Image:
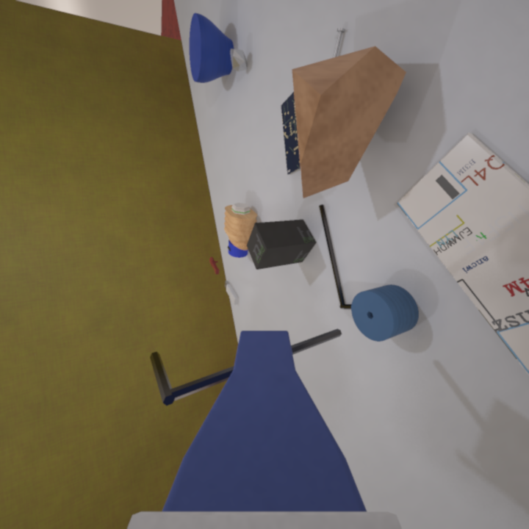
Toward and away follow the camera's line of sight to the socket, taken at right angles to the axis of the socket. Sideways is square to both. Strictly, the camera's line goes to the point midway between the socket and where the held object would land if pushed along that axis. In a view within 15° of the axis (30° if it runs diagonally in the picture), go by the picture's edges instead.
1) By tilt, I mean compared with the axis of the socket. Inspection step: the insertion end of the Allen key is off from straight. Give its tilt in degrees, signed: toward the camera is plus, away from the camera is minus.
-6°

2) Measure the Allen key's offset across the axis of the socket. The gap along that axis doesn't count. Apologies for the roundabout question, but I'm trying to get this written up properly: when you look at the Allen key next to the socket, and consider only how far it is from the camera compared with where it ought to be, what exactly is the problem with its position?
It's too close to the camera

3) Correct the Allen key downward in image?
No

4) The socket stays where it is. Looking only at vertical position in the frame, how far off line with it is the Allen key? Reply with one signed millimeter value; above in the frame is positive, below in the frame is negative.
-3.0 mm

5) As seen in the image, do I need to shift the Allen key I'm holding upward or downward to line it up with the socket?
upward
